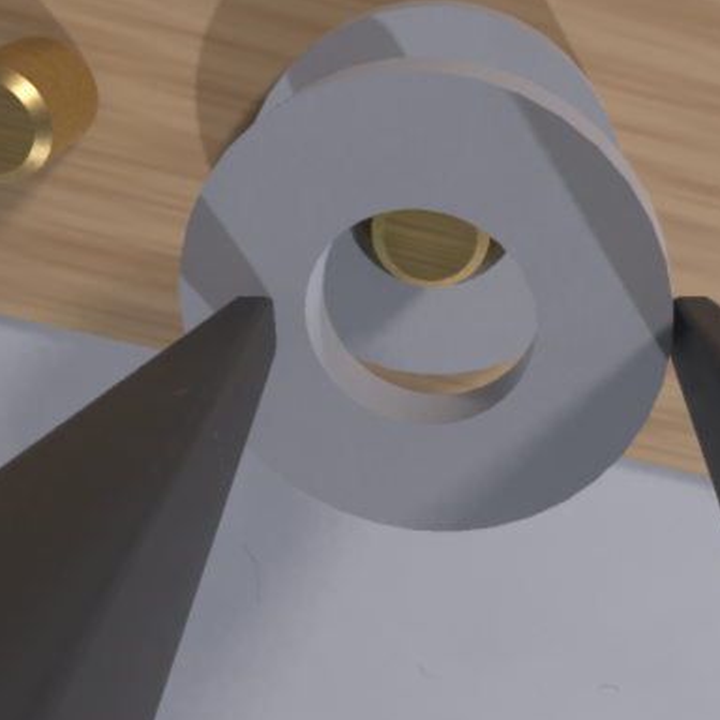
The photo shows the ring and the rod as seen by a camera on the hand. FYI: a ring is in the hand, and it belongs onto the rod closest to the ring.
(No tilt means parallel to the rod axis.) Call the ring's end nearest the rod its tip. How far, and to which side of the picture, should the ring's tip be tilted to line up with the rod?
8° to the left
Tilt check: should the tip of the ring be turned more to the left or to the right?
left
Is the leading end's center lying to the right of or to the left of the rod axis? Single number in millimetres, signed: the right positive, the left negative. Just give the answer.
0.9
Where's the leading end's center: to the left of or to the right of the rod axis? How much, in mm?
0.9 mm right
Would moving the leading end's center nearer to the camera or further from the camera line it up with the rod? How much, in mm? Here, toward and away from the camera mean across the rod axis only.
0.6 mm nearer
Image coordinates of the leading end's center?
[431, 295]
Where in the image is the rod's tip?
[430, 237]
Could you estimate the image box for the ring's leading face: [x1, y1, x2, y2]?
[203, 58, 669, 496]
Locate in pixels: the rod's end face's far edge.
[426, 280]
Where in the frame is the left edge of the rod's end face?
[383, 232]
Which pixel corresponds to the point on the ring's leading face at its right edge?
[666, 331]
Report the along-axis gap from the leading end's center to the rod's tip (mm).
20.1
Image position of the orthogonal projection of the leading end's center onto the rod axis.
[424, 290]
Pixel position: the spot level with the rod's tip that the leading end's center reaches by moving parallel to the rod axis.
[436, 241]
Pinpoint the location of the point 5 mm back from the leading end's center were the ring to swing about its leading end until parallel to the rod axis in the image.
[429, 311]
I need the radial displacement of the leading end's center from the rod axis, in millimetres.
1.1
